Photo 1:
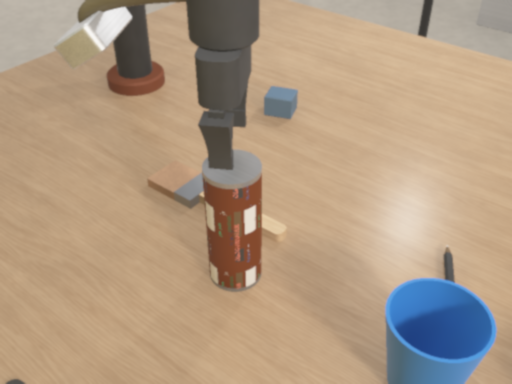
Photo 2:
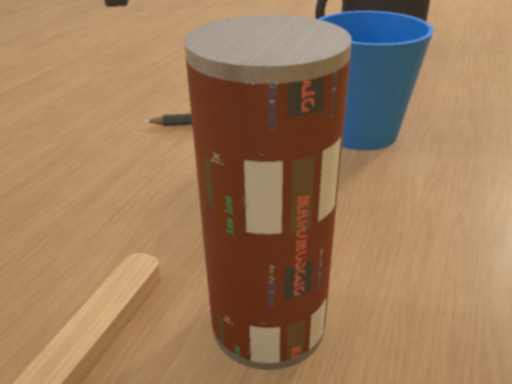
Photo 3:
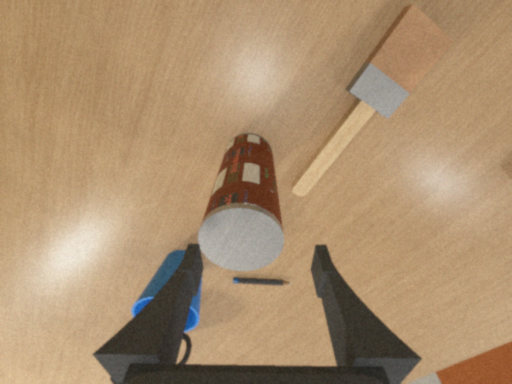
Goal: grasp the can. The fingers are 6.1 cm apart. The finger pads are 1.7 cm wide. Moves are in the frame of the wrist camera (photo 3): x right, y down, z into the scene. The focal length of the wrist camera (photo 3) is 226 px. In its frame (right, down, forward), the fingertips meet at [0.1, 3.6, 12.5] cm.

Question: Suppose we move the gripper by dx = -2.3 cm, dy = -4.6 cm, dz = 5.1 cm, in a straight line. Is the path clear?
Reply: No.

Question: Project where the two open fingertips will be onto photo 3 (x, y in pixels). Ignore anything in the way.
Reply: [187, 179] and [266, 179]

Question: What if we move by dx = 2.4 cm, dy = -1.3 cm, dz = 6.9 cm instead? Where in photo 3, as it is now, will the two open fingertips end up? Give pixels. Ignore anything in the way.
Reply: [249, 218] and [320, 219]

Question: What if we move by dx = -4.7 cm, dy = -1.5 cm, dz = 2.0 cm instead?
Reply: [136, 224] and [231, 225]

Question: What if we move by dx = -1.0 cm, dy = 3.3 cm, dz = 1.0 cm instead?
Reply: [188, 307] and [291, 308]

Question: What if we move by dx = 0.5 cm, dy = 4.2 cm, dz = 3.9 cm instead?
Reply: [221, 298] and [306, 299]

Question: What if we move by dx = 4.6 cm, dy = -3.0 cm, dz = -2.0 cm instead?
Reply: [291, 202] and [423, 203]

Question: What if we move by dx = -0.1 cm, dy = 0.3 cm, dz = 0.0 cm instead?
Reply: [200, 260] and [311, 261]

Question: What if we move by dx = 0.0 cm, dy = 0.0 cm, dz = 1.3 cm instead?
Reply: [207, 249] and [307, 250]

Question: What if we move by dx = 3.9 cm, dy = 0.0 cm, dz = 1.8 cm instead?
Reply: [271, 248] and [368, 249]
